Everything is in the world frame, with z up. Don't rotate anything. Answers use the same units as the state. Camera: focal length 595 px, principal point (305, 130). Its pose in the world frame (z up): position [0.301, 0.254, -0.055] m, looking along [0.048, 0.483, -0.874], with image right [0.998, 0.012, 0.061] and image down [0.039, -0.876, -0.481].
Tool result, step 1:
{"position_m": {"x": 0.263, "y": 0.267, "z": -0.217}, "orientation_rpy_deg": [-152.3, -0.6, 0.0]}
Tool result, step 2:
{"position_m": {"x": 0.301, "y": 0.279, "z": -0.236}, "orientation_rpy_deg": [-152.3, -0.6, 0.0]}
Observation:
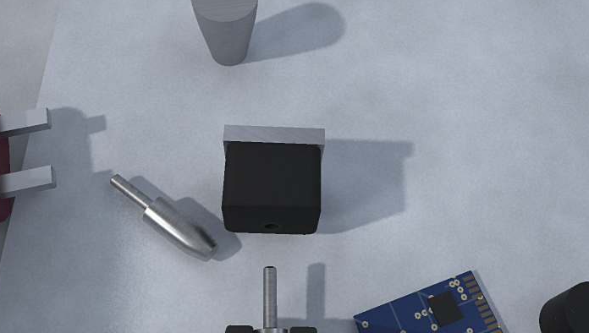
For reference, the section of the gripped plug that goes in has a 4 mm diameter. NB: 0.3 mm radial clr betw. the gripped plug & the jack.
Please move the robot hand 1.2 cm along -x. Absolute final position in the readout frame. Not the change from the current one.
{"x": 0.289, "y": 0.279, "z": -0.236}
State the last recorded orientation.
[-152.3, -0.6, 0.0]
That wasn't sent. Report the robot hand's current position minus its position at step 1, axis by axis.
{"x": 0.038, "y": 0.012, "z": -0.019}
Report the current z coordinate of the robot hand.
-0.236 m
